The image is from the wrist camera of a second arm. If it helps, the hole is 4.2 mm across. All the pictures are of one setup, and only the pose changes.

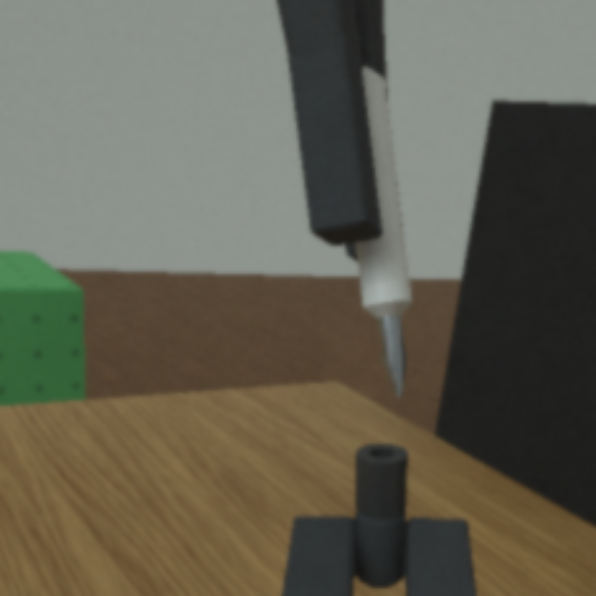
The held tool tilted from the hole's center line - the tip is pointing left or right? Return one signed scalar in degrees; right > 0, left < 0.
8
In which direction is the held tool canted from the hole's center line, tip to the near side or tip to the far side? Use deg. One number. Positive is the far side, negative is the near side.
-18
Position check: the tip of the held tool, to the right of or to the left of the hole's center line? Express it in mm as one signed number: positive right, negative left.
2.7
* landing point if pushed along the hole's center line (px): (398, 454)

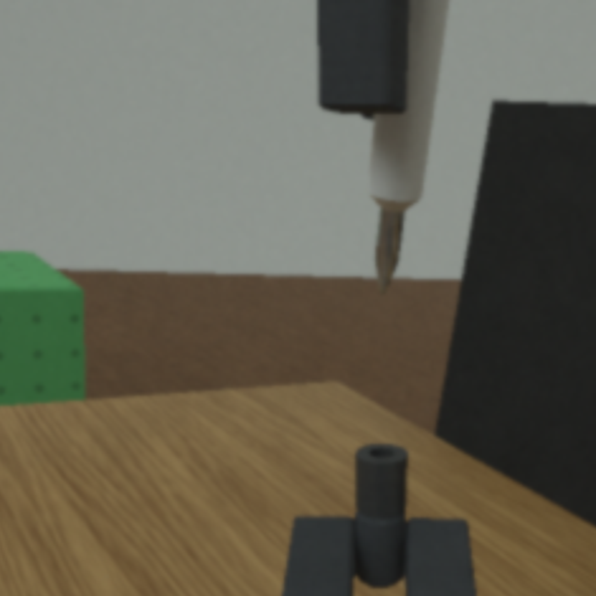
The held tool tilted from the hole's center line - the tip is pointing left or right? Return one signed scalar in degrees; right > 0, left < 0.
-6
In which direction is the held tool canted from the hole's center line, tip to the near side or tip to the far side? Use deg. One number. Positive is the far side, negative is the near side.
11
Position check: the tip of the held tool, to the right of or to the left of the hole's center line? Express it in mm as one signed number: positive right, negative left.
-0.3
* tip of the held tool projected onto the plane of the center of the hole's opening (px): (379, 456)
